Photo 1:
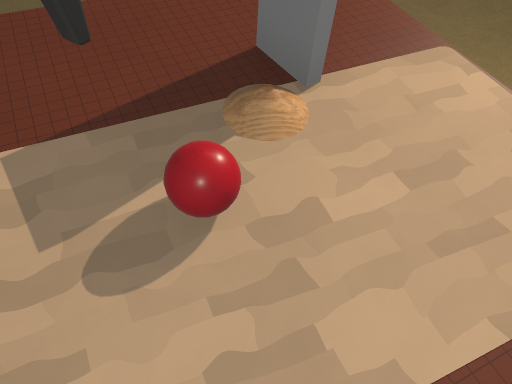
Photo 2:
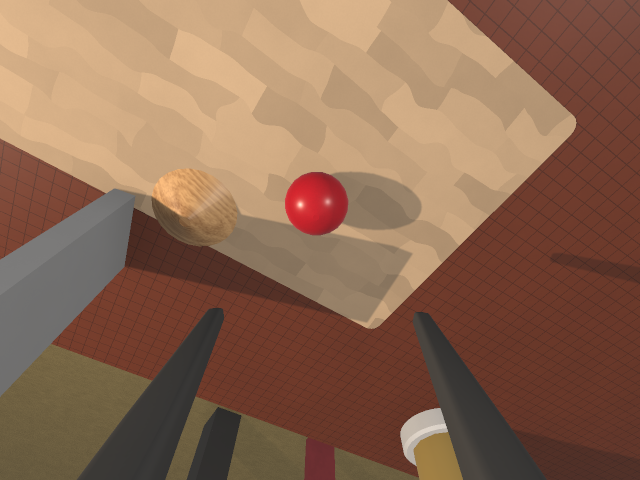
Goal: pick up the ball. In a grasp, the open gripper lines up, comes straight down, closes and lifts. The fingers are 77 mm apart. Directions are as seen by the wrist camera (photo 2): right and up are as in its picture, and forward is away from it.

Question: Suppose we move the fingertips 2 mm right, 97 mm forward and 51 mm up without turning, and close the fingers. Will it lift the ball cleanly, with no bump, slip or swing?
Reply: Yes
